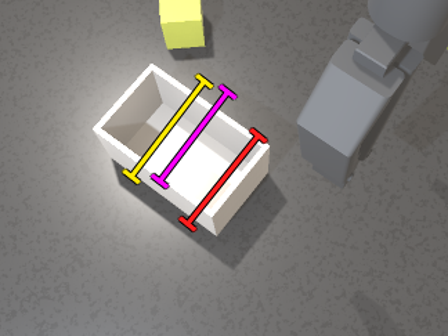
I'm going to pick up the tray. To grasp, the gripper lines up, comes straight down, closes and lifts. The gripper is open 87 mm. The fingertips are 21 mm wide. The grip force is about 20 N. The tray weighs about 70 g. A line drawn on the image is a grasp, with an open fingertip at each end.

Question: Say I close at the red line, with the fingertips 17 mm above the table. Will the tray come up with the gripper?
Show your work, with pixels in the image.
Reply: Open fingertips: (187, 224) and (258, 135)
Way in: clear.
The fingers overlap it by 30 mm from their tips.
Width at the pads: 64 mm
Once gripped, the pads press on it head-on.
Weight: about 70 g
Center of mass: (185, 154), 34 mm horizontally from the middle of where it's gripped
The pads can hold that.
Answer: Yes
